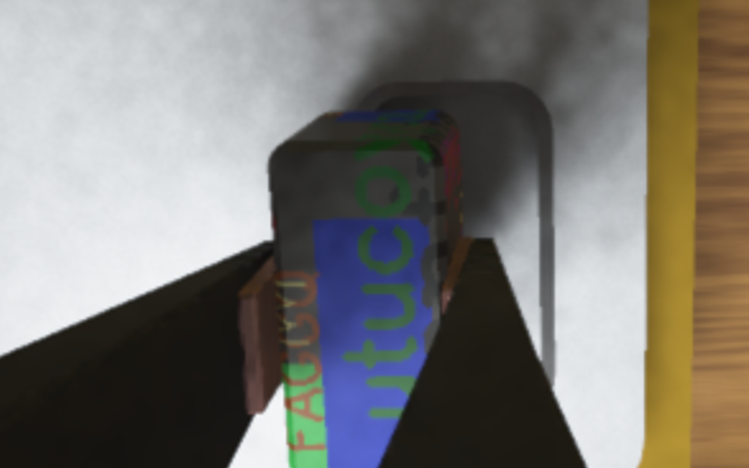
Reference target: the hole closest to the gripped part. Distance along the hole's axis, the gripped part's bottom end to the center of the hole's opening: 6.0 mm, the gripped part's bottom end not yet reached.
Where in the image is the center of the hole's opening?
(456, 256)
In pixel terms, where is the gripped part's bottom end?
(392, 260)
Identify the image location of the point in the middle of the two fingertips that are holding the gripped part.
(383, 288)
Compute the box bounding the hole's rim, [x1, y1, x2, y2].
[364, 96, 541, 407]
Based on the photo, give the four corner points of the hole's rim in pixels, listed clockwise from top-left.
(364, 97), (536, 96), (541, 405), (380, 407)
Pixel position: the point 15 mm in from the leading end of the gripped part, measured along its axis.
(377, 291)
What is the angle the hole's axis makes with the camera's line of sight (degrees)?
14
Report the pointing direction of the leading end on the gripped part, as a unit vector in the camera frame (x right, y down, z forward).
[-0.02, -0.26, 0.97]
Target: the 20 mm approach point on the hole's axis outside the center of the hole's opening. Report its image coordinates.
(444, 297)
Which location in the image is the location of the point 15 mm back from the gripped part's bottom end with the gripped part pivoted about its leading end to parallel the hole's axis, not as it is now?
(377, 291)
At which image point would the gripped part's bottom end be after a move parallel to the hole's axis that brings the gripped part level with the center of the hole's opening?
(397, 249)
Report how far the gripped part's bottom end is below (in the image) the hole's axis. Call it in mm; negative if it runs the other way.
-1.0
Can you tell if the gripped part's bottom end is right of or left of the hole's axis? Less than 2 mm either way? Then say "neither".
left
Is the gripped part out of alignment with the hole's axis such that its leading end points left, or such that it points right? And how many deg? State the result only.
0°
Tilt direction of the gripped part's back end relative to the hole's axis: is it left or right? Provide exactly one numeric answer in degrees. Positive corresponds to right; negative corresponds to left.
0
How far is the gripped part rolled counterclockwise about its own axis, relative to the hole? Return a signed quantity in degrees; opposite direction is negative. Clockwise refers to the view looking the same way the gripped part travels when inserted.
0
